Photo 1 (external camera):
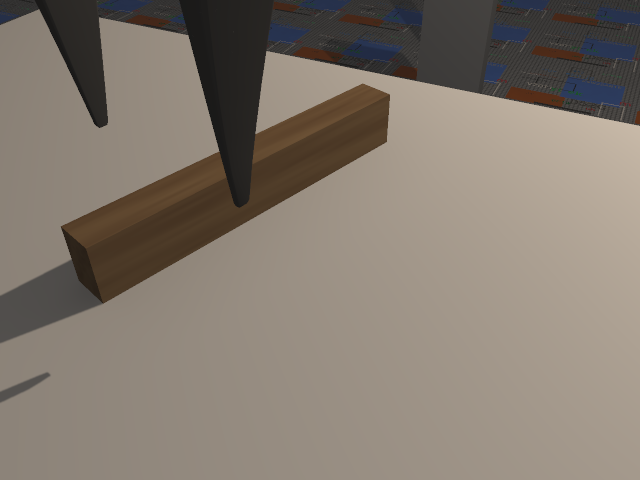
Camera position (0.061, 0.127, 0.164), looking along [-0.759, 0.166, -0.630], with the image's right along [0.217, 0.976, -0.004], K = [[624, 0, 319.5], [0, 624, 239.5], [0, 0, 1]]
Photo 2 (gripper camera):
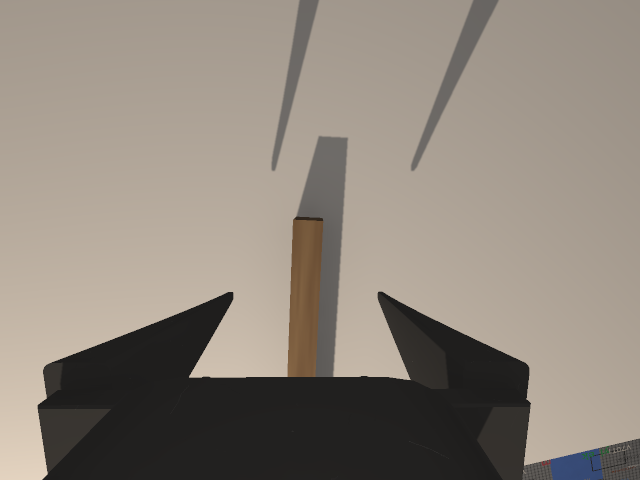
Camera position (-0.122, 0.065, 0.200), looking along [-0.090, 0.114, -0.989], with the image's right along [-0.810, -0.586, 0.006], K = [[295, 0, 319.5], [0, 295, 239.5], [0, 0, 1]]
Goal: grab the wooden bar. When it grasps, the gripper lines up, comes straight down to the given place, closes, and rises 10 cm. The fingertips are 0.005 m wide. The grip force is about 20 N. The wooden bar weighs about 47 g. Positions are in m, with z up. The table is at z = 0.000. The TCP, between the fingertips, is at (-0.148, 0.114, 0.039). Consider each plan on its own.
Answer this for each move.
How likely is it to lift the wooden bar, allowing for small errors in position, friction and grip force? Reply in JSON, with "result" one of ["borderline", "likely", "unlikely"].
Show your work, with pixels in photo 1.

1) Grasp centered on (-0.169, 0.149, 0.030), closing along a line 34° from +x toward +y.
Open fingertips: (192, 113) and (322, 181)
Their height above the table: 0.030 m
Way in: clear.
Between the pads: nothing. They close 0.003 m short of it.
Answer: {"result": "unlikely"}

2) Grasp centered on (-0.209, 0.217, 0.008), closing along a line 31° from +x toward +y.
Open fingertips: (322, 101) and (441, 158)
Their height above the table: 0.008 m
Way in: clear.
The fingers overlap it by 0.019 m from their tips.
Width at the pads: 0.017 m
Once gripped, the pads press on it head-on.
Weight: about 47 g
Center of mass: (252, 176), 0.080 m horizontally from the middle of where it's gripped
The pads can hold that.
Answer: {"result": "likely"}

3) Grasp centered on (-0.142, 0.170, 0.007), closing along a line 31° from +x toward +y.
Open fingertips: (254, 179) and (388, 267)
Their height above the table: 0.007 m
Way in: a finger hits the wooden bar at (254, 140).
Answer: {"result": "unlikely"}

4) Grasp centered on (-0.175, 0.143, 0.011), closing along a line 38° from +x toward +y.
Open fingertips: (180, 146) and (312, 210)
Their height above the table: 0.011 m
Way in: clear.
The fingers overlap it by 0.016 m from their tips.
Width at the pads: 0.018 m
Once gripped, the pads press on it head-on.
Weight: about 47 g
Center of mass: (252, 176), 0.001 m horizontally from the middle of where it's gripped
The pads can hold that.
Answer: {"result": "likely"}

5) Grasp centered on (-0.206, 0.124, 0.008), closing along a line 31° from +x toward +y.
Open fingertips: (150, 121) and (247, 186)
Their height above the table: 0.008 m
Way in: a finger hits the wooden bar at (240, 152).
Answer: {"result": "unlikely"}
